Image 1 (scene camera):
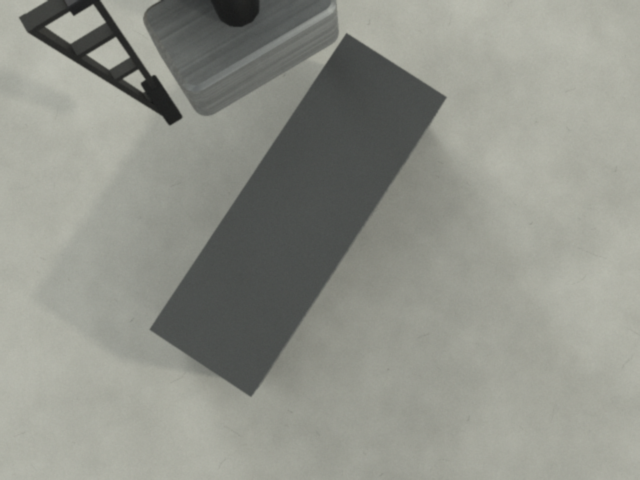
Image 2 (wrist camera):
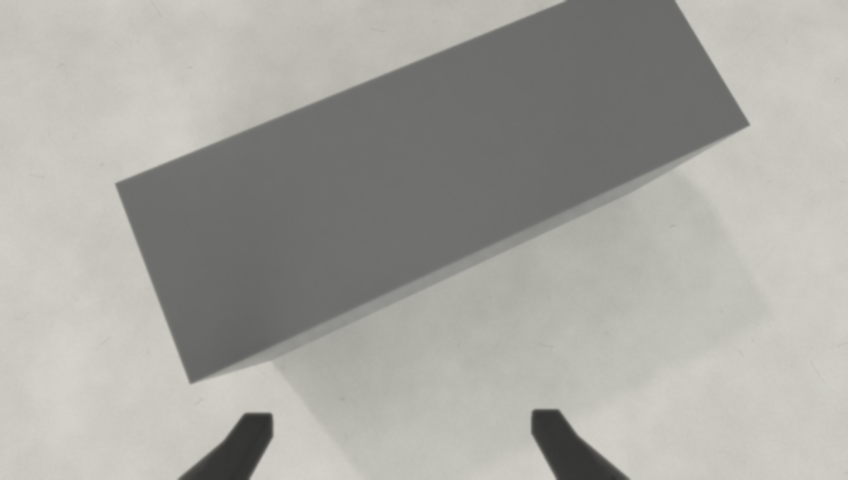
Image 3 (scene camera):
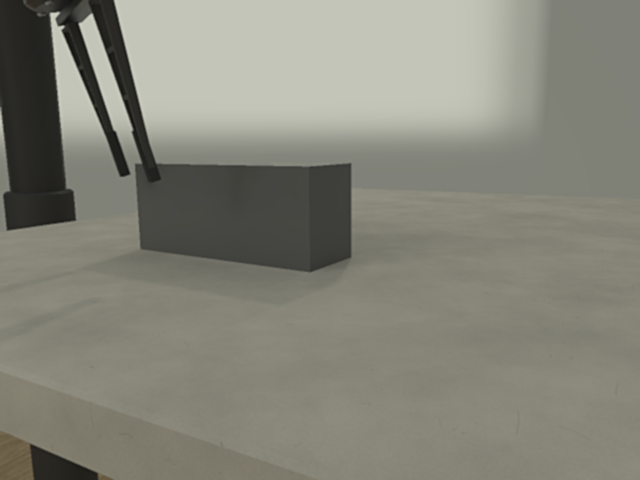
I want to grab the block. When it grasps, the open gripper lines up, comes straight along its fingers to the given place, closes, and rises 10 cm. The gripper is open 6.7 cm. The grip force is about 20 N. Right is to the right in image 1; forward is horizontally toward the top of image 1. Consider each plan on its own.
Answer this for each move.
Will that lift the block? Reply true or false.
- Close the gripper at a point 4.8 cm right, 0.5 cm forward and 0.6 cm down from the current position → false
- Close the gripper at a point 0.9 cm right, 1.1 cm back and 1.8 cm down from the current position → false
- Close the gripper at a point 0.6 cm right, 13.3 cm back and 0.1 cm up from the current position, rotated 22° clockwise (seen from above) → false
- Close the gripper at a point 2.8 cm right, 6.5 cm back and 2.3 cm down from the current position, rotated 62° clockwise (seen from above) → true
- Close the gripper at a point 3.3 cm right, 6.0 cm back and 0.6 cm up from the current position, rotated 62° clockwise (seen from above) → true
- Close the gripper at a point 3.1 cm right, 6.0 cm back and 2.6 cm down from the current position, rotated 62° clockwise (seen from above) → true
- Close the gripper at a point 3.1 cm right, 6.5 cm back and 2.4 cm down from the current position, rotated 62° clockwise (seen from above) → true
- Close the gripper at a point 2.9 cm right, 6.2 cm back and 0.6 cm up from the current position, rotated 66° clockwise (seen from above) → true
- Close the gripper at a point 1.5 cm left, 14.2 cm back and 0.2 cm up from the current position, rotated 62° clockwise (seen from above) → false
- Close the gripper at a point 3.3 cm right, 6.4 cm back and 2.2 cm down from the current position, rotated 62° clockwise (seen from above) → true
